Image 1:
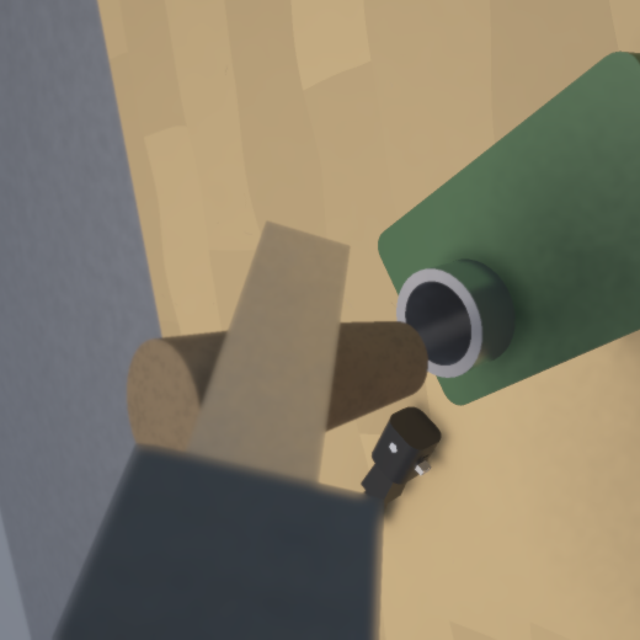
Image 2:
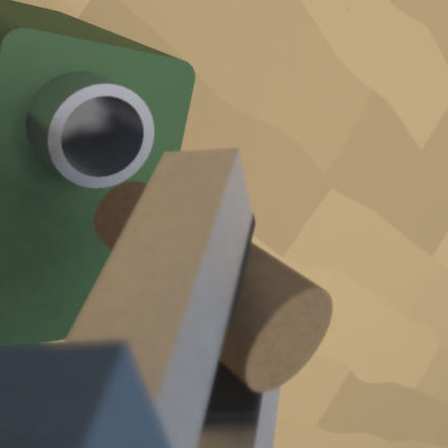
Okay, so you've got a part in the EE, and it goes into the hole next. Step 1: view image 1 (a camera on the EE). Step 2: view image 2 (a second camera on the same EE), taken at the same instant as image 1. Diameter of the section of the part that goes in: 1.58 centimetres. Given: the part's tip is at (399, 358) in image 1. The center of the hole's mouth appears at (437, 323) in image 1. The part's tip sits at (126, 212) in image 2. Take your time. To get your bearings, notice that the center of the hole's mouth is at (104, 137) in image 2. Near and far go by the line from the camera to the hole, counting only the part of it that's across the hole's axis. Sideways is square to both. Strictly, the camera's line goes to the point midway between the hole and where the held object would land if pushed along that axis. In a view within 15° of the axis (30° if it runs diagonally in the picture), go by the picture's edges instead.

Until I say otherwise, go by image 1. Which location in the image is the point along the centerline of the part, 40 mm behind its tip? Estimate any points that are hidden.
(167, 409)
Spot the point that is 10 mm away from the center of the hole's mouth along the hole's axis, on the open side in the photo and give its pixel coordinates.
(400, 337)
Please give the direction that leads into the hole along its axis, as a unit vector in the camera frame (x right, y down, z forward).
[0.67, -0.21, 0.71]
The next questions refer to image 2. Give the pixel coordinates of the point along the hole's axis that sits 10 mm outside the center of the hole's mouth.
(129, 153)
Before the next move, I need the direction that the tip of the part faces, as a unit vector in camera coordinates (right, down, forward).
[-0.75, -0.44, 0.49]
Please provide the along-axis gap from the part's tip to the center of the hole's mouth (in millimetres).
19.9 mm
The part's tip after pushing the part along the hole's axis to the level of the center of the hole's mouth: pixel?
(76, 175)
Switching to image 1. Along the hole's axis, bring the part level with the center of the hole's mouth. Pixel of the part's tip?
(474, 328)
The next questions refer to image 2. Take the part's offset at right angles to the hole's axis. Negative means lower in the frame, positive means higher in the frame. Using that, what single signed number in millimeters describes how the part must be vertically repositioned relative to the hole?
+8.9 mm
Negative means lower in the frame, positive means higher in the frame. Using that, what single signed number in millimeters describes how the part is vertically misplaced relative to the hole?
-8.9 mm
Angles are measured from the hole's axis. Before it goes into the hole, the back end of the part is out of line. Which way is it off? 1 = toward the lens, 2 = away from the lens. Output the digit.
2
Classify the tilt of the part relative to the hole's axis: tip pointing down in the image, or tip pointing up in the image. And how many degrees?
up, 1°
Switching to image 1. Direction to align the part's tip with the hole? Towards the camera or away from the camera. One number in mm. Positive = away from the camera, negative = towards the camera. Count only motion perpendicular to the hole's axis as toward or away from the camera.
+8.3
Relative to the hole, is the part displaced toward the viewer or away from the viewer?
Toward the viewer
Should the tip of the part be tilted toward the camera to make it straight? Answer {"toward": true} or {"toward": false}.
{"toward": true}
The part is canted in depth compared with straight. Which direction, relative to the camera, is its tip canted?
Away from the camera
